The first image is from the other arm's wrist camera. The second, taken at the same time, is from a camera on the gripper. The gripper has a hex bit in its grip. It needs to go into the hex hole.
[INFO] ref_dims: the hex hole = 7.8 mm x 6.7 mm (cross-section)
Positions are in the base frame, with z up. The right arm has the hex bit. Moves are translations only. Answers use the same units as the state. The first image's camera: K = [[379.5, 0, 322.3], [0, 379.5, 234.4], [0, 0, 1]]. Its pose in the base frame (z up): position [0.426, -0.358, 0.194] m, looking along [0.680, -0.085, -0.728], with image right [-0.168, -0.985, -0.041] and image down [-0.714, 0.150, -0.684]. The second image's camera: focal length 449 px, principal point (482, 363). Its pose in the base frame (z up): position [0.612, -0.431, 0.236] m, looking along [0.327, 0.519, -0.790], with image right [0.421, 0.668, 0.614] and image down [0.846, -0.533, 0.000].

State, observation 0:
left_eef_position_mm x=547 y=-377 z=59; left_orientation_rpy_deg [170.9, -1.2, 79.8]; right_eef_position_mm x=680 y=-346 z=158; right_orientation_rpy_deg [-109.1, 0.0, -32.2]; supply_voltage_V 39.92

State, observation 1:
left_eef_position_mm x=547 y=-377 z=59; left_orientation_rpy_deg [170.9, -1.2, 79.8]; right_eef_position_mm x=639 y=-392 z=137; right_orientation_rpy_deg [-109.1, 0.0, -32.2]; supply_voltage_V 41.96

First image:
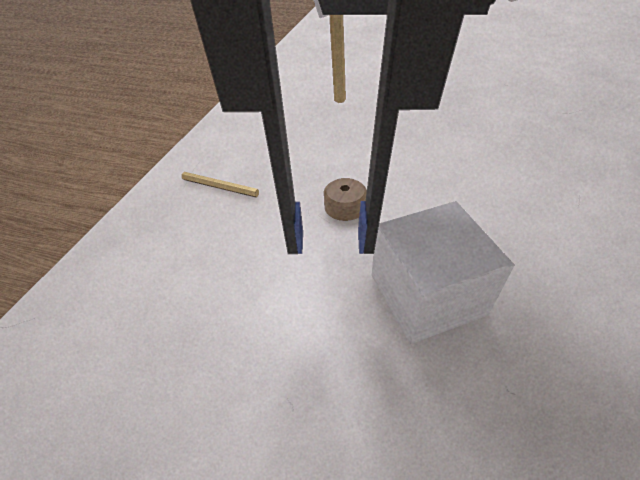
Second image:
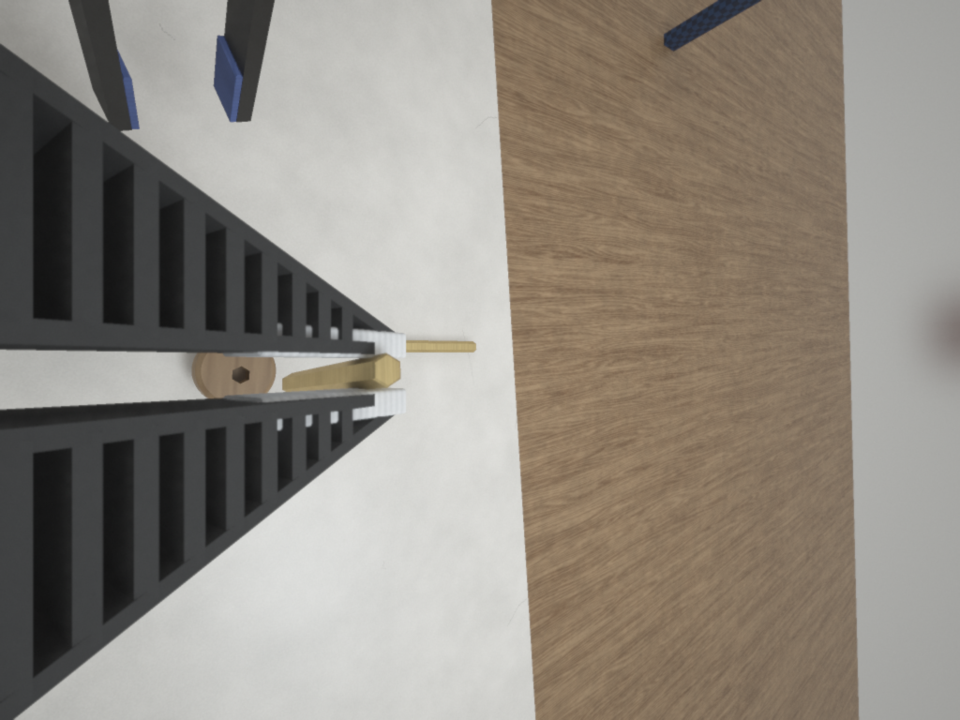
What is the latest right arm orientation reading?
[-109.1, 0.0, -32.2]
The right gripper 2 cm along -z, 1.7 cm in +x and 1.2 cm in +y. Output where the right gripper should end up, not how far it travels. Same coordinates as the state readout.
x=656 y=-380 z=117
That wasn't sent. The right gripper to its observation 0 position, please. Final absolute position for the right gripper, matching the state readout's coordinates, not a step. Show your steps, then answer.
Now at x=639 y=-392 z=137
Move by x=41 y=46 z=21
x: 639 + 41 = 680
y: -392 + 46 = -346
z: 137 + 21 = 158
Answer: x=680 y=-346 z=158
